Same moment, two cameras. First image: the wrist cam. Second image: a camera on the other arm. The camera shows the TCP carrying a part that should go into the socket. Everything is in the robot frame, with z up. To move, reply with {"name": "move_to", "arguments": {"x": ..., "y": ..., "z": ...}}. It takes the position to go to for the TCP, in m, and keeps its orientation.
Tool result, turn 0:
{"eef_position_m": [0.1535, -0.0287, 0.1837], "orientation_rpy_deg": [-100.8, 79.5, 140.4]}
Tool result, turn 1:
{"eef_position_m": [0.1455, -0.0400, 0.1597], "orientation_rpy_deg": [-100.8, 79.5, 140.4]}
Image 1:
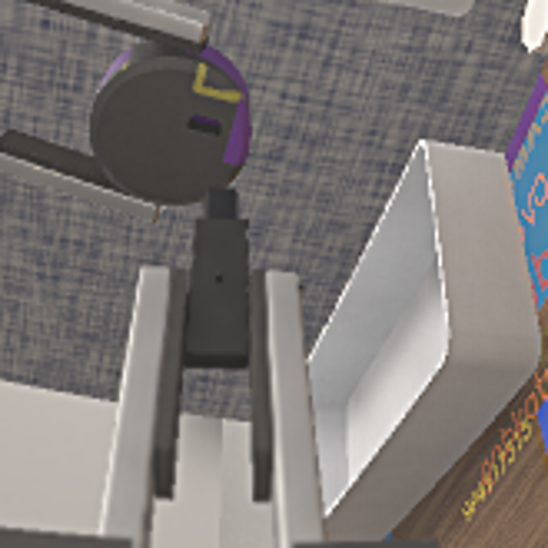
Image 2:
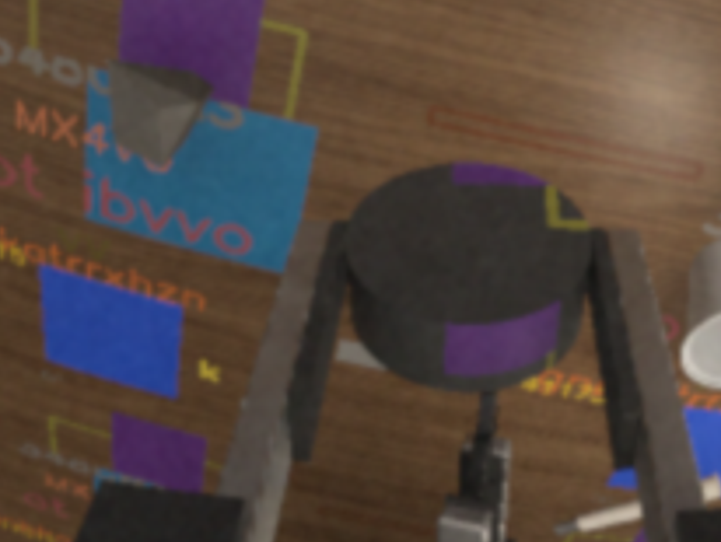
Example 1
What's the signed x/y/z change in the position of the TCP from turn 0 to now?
[-0.0080, -0.0113, -0.0240]
